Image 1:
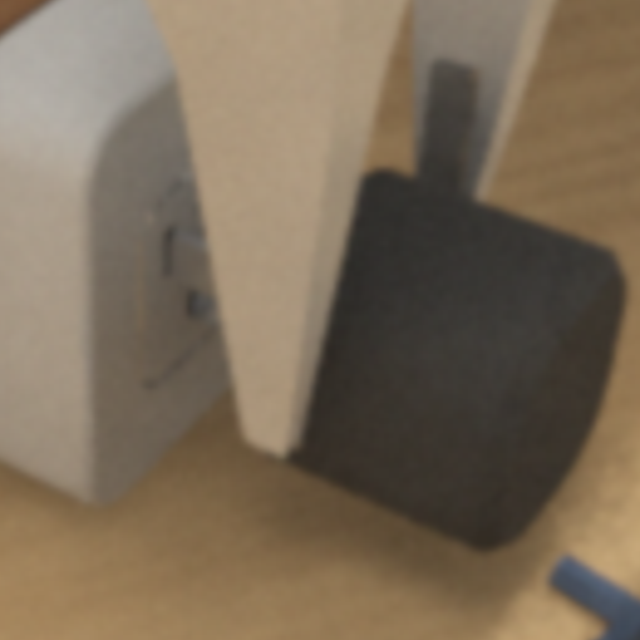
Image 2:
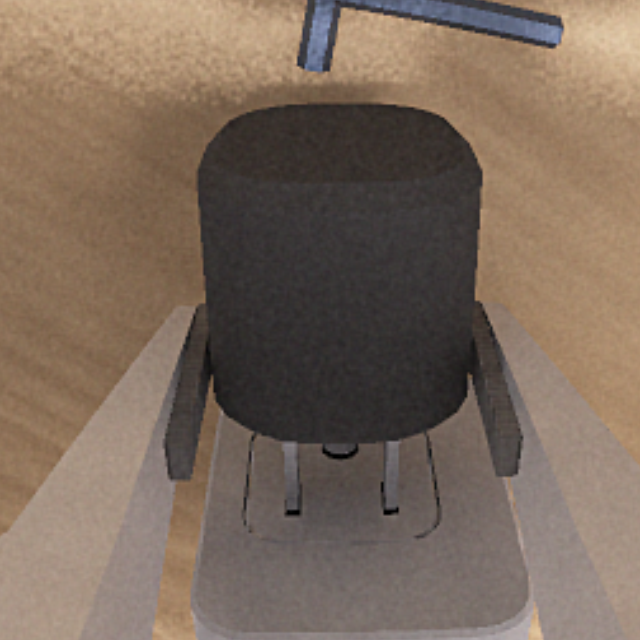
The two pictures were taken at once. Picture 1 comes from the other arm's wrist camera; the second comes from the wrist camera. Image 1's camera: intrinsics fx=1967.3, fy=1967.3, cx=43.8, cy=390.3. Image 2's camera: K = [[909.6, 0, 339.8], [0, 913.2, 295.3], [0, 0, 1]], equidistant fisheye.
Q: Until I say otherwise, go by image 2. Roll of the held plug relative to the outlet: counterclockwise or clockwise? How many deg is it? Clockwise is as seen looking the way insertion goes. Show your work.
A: Across its tip, its midline runs from (288, 472) to (392, 471)
Matched to the outlet, that would run from (288, 472) to (392, 471)
So it's rolled about 0°
Answer: 0°
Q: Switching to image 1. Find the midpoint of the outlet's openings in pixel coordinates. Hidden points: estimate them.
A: (199, 258)
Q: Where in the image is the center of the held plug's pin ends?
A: (200, 260)
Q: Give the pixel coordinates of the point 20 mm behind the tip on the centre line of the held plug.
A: (347, 321)
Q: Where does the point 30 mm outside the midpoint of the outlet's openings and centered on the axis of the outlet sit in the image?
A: (424, 351)
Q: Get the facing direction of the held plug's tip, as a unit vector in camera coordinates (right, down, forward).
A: [-0.80, -0.38, 0.46]
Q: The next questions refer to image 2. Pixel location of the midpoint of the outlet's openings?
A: (340, 474)
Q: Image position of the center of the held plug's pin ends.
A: (340, 472)
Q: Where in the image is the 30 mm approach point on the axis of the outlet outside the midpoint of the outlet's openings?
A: (339, 275)
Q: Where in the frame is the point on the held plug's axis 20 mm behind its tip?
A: (340, 346)
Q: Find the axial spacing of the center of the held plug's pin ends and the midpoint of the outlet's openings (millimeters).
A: 0.2 mm
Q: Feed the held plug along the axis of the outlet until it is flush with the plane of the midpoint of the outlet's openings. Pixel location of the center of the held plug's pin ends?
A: (340, 473)
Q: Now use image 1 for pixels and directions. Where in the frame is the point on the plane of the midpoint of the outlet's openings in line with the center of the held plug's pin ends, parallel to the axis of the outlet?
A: (199, 260)
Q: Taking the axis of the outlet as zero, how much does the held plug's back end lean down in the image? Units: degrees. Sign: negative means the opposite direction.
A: 0
